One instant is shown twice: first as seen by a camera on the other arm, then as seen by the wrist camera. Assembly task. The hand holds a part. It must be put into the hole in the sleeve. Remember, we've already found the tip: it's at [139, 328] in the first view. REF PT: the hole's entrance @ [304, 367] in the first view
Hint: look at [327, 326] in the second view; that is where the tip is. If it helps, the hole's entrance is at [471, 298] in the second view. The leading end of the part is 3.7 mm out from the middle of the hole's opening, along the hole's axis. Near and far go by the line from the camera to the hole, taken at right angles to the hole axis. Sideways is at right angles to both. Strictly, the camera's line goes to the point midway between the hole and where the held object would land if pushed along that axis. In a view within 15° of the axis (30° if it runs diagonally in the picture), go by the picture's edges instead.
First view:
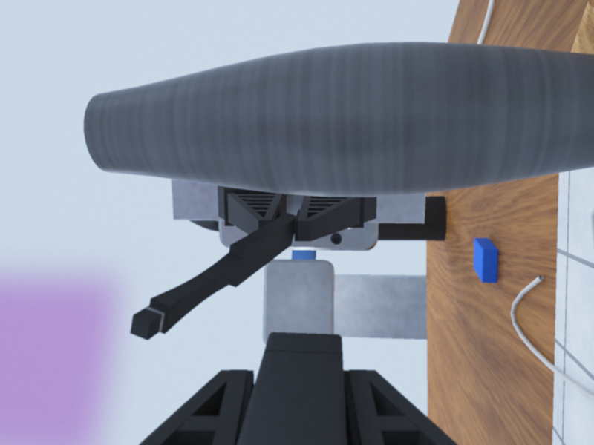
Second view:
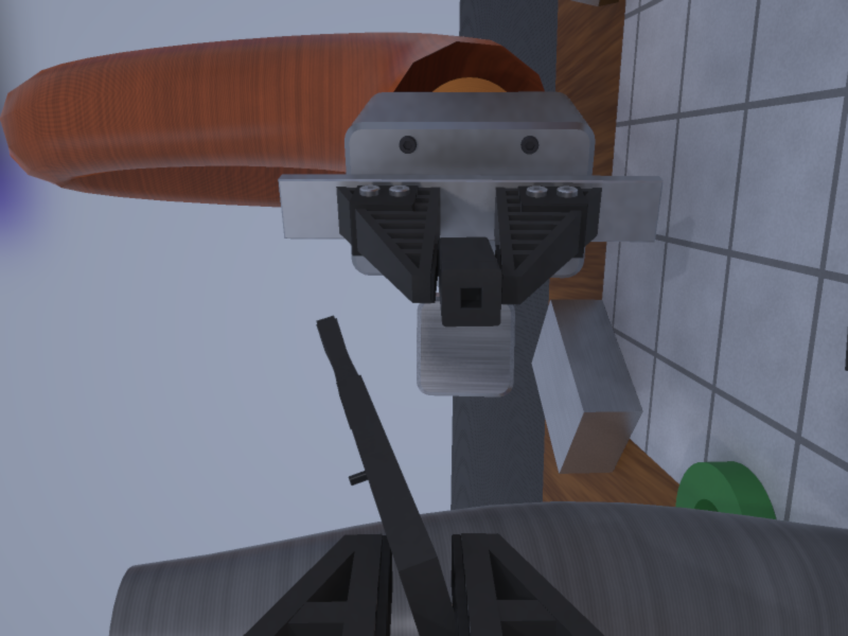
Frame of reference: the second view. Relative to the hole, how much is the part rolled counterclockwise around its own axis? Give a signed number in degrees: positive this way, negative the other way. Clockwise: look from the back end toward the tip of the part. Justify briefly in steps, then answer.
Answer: Across its tip, its midline runs from [318, 328] to [336, 323]
Matched to the hole, that would run from [318, 326] to [336, 325]
So it's rolled about 14° counterclockwise
Final answer: 14

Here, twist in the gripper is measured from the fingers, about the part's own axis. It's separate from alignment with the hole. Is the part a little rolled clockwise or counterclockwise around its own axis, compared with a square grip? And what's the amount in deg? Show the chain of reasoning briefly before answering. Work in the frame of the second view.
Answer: Across its tip, its midline runs from [318, 328] to [336, 323]
Square in the fingers, that would run from [318, 326] to [336, 325]
So it's rolled about 14° counterclockwise
Final answer: counterclockwise, 14 deg

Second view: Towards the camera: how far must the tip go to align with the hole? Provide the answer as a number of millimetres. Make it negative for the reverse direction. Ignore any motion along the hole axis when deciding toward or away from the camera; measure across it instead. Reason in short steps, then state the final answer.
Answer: Tip at [327, 326], hole at [471, 298]
Gap along the axis ≈ 3.7 mm
Pushed straight in, it lands at [329, 320]
Its miss has a component of 32.3 px farther from the camera
Scale that way ≈ 4.59 px/mm
Offset = 32.3 / 4.59 = 7.0 mm
Final answer: 7.0

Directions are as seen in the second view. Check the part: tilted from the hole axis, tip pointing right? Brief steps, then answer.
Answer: Tip at [327, 326]
50 mm back along its center line: [369, 439]
If it were straight, that would be at [284, 447]
The difference has a component of 83.4 px right
At about 7.22 px/mm, that's 83.4 / 7.22 = 11.6 mm
Its back end leans asin(11.6 / 50) = 13° that way, so its tip points left
Final answer: no

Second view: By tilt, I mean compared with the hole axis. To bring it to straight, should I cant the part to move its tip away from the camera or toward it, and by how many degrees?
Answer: Tip toward the camera, 2°

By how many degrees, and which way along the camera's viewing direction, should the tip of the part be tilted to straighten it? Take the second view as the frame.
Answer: 2° toward the camera
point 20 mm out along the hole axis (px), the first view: [310, 319]
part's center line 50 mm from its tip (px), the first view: [249, 255]
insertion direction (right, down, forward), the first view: [-0.07, 0.22, -0.97]
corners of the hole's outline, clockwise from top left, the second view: [461, 288], [482, 288], [481, 308], [461, 308]
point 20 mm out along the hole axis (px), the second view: [479, 331]
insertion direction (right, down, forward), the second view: [-0.01, -0.33, 0.94]
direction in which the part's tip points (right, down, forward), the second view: [-0.24, -0.31, 0.92]
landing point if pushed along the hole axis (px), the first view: [131, 337]
